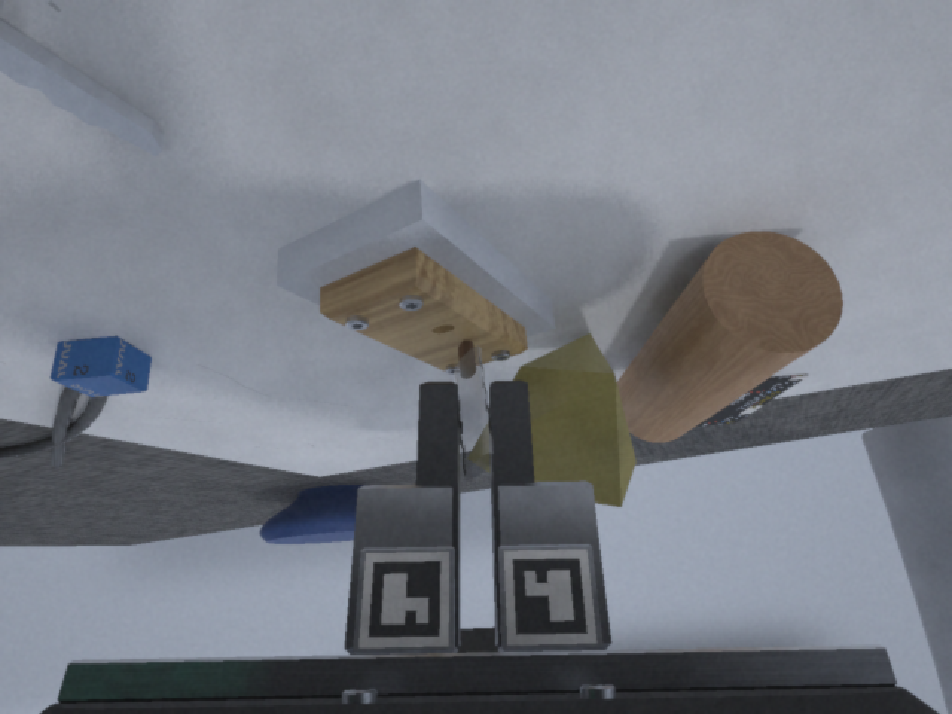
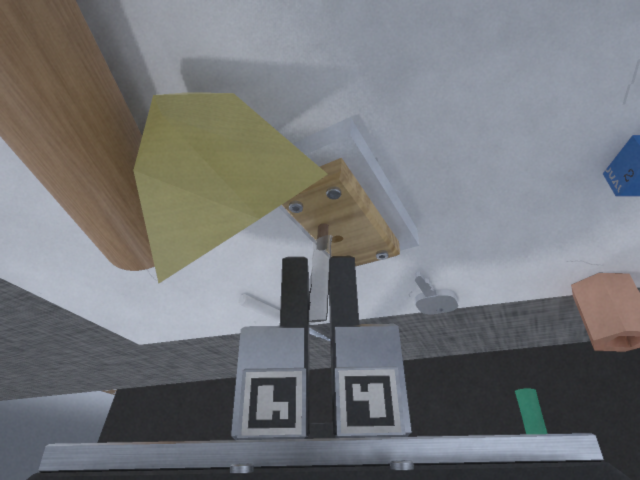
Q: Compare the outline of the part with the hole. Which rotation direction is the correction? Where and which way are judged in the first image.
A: Clockwise
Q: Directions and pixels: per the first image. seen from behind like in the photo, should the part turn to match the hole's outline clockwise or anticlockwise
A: clockwise
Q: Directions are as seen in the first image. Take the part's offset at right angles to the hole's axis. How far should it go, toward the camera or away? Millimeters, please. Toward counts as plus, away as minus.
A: +9 mm
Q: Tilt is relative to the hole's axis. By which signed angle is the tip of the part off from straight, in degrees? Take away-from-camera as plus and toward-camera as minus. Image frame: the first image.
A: +17.9°
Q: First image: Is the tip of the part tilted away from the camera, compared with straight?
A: Yes
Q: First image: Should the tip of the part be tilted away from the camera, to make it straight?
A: No
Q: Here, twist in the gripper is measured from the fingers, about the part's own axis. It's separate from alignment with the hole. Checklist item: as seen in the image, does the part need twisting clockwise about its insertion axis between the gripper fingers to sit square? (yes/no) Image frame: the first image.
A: No
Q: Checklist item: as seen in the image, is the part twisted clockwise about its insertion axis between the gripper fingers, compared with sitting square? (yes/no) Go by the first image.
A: Yes
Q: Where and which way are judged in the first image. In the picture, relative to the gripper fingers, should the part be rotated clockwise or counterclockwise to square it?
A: It should be rotated counterclockwise.
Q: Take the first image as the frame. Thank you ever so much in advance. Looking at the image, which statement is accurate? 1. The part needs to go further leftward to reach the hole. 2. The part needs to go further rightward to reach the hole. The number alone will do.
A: 1
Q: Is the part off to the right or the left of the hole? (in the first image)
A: It's off to the right.
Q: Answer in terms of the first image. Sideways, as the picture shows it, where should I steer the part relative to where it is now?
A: Further left
